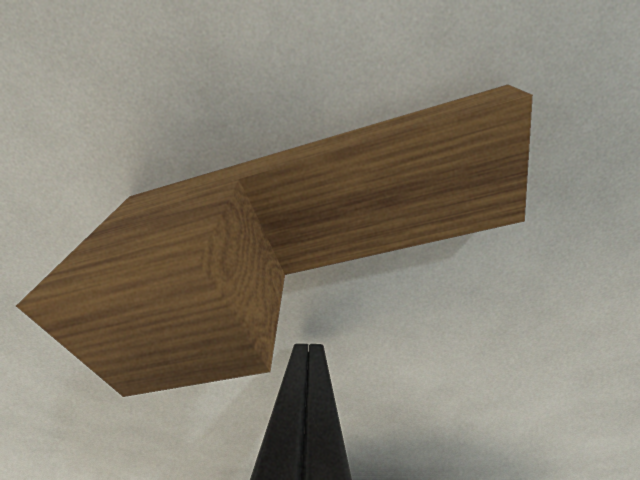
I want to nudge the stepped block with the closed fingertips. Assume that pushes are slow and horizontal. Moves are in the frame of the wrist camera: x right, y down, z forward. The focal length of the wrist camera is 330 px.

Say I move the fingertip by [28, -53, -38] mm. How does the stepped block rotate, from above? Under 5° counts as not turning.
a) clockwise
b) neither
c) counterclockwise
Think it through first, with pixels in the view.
The push goes from [308, 348] to [415, 183].
In the view, it goes mostly up.
The center of mass is at [253, 245]. Projected to the push's height, it's at [260, 222].
The push's line passes right of the center of mass.
Pushing up, right of the center of mass, turns it counterclockwise.
Answer: c

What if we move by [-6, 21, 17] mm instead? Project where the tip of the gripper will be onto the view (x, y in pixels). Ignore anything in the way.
[295, 385]

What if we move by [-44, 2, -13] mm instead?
[170, 369]
